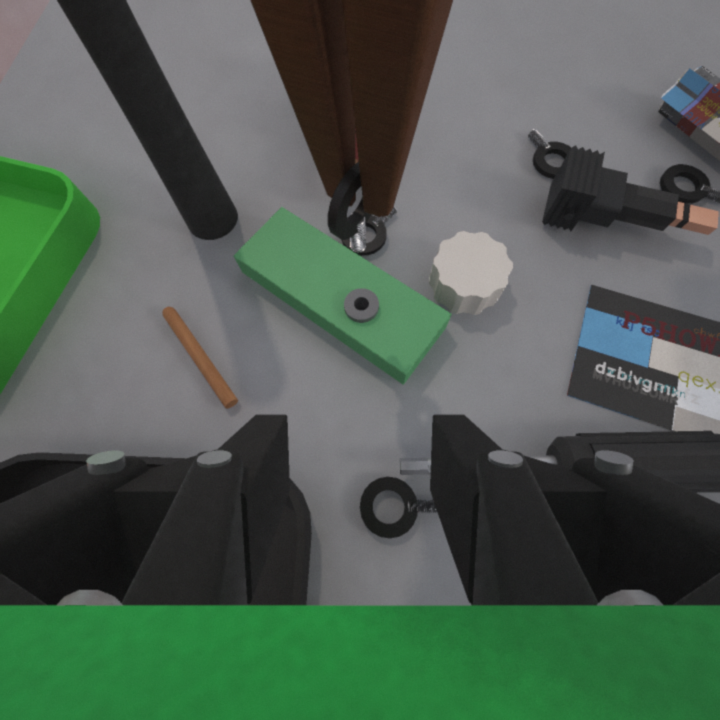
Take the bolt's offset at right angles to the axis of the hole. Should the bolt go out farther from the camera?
No
